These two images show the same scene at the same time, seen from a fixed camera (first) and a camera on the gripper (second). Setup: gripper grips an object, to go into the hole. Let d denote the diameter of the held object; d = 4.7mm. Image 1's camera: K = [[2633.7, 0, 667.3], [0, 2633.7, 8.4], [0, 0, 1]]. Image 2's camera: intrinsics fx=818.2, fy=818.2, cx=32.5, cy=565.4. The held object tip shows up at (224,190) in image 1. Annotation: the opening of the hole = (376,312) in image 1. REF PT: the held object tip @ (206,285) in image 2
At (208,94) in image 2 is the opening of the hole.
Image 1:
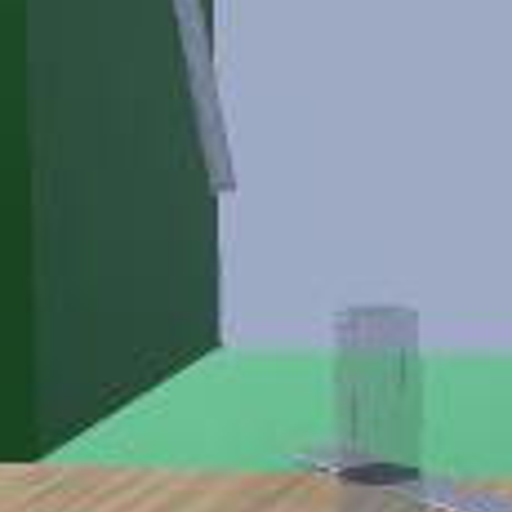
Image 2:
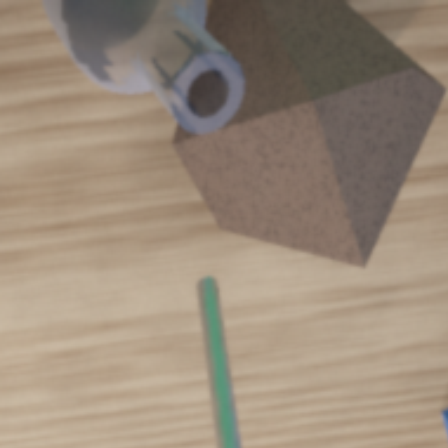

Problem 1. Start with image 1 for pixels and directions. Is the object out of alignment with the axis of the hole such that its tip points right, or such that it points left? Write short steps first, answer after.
Tip at (224,190)
30 mm back along its center line: (194,37)
If it were straight, that would be at (220,33)
The difference has a component of 27.7 px left
At about 5.31 px/mm, that's 27.7 / 5.31 = 5.2 mm
Its rear end leans asin(5.2 / 30) = 10° that way, so its tip points right
Final answer: Right
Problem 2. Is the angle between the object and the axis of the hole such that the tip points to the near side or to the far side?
Near side
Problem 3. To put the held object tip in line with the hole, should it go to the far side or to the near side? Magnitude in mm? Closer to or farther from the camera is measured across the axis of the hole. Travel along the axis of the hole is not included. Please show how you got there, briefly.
Image 1: tip at (224,190), hole at (376,312)
Image 2: tip at (206,285), hole at (208,94)
Let g be the gap along the axis, d the offset away from image 1's camera, and s the offset to the right in image 1
s ≈ -28.0 mm
In image 1 it looks 24.1 mm out along the axis: 0.98 g + 0.19 d + 0.01 s = 24.1
In image 2 it looks -24.5 mm across the axis (right is positive): -0.89 d + 0.46 s = -24.5
Solving: g = 22.3 mm, d = 13.1 mm
Final answer: 13.1 mm to the near side
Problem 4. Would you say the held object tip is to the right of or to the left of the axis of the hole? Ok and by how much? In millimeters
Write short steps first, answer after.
Tip at (224,190), hole at (376,312)
Gap along the axis ≈ 22.2 mm
Pushed straight in, it lands at (227,305)
Its miss has a component of 149.3 px left
Scale that way ≈ 5.33 px/mm
Offset = 149.3 / 5.33 = 28.0 mm
Final answer: 28.0 mm left
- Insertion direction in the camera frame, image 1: [0.01, 1.00, 0.07]
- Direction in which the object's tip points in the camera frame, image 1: [0.21, 0.97, -0.13]
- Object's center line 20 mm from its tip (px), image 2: (216,353)
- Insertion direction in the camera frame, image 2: [-0.14, -0.71, 0.69]
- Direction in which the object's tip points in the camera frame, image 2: [0.01, -0.87, 0.50]
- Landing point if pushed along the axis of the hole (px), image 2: (179,239)
